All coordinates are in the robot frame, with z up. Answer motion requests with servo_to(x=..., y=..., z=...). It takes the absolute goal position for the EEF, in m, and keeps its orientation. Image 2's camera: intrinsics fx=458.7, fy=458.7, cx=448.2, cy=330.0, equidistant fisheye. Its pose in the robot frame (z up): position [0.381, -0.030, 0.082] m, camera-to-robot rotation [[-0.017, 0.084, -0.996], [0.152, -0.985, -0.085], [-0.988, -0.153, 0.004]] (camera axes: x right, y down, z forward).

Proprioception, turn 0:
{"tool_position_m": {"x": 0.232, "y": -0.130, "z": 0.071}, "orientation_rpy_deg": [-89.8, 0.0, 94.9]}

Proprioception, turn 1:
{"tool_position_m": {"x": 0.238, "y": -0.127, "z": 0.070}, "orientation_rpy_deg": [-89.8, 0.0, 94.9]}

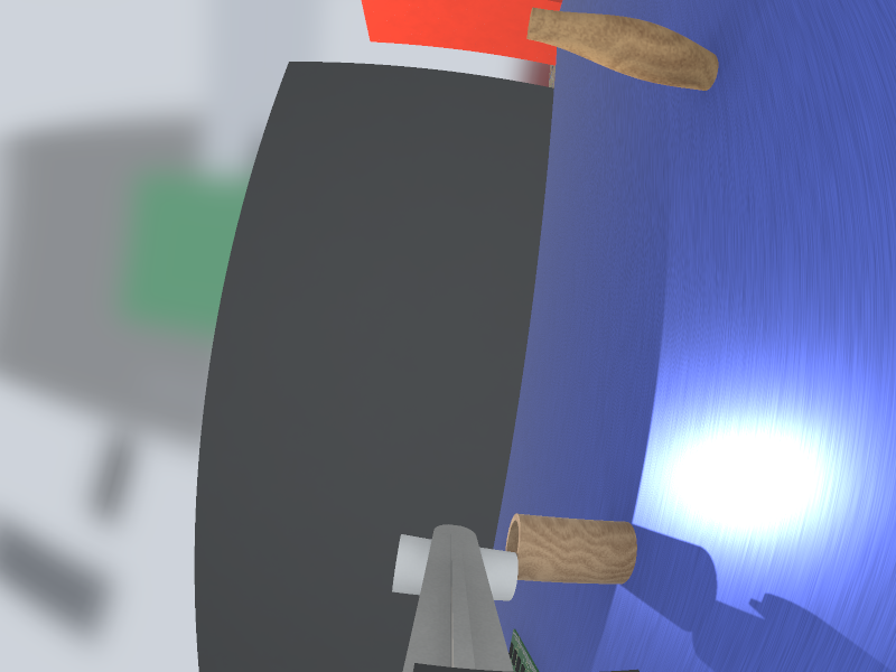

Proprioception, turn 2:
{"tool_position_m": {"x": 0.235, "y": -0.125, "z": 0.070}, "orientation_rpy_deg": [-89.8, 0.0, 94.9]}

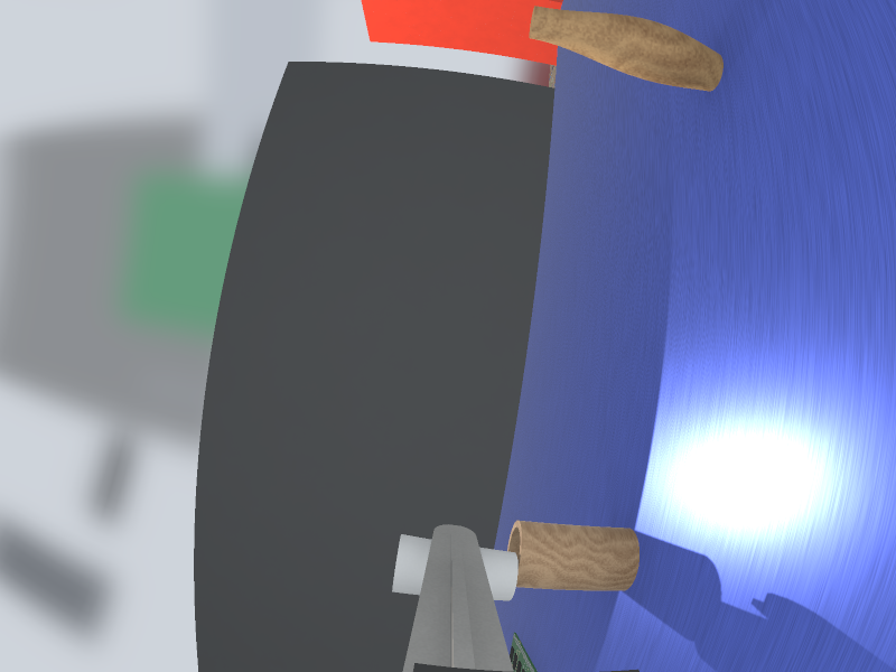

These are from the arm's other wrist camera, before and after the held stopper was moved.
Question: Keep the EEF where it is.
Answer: servo_to(x=0.235, y=-0.125, z=0.070)
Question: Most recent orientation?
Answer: [-89.8, 0.0, 94.9]
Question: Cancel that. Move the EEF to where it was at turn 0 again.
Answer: servo_to(x=0.232, y=-0.130, z=0.071)
